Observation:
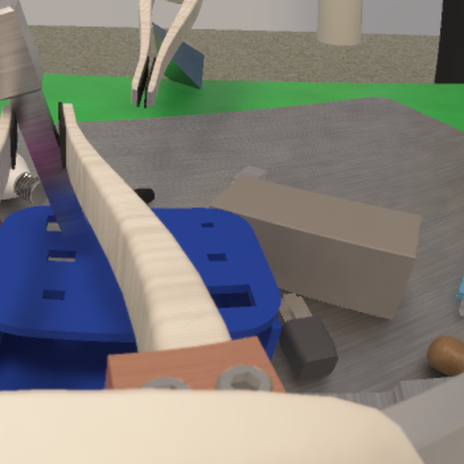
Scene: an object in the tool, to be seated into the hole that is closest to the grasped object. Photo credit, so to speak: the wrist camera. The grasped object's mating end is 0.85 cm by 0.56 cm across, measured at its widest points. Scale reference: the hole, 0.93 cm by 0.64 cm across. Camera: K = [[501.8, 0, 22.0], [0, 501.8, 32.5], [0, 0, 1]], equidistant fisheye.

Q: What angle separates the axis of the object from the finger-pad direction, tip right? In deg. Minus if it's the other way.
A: +17

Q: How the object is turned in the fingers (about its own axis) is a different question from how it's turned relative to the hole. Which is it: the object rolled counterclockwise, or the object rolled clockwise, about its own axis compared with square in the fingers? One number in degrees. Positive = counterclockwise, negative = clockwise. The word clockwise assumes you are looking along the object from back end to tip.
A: -3

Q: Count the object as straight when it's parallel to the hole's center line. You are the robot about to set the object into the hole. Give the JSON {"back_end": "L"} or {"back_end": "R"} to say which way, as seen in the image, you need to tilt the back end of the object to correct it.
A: {"back_end": "R"}

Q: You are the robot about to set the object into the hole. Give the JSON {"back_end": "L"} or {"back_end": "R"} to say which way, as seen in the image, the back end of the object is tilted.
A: {"back_end": "L"}

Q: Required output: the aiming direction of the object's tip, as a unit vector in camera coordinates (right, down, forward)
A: [0.32, 0.90, 0.30]

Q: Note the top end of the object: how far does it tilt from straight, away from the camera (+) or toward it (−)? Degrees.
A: -11°

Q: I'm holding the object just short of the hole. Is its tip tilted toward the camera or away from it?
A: Away from the camera.

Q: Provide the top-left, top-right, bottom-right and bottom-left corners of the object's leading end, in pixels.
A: (63, 225), (89, 220), (89, 231), (63, 237)

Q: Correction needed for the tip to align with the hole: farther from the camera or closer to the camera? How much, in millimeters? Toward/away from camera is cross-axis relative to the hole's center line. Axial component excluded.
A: Farther, 3 mm

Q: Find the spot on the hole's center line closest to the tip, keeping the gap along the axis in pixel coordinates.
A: (61, 223)

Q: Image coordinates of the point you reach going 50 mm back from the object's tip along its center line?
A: (26, 96)

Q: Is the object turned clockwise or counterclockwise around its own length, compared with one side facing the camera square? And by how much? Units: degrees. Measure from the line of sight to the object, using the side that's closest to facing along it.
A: Clockwise, 13 degrees

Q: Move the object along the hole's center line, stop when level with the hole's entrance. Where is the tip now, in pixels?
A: (75, 261)

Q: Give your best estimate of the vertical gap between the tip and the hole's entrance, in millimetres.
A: 13 mm

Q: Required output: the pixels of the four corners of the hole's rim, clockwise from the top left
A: (48, 249), (76, 251), (74, 261), (46, 260)
